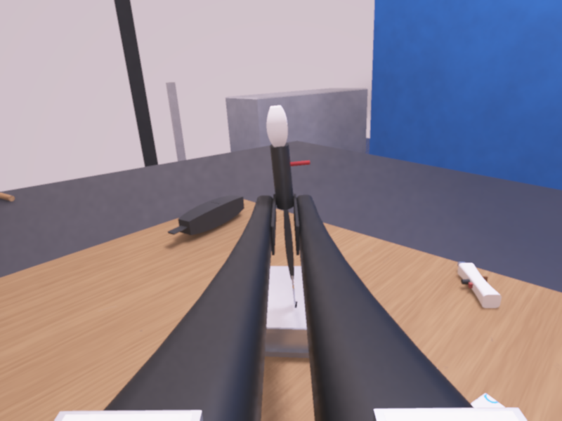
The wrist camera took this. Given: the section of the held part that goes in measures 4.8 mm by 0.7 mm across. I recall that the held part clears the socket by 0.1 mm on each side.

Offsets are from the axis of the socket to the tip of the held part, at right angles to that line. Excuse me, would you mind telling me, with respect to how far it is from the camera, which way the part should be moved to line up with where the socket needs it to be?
Farther from the camera
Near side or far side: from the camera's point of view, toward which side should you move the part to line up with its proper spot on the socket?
Far side
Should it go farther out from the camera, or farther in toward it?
Farther out from the camera, 1.7 mm.
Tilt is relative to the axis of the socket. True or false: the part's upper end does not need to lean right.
false
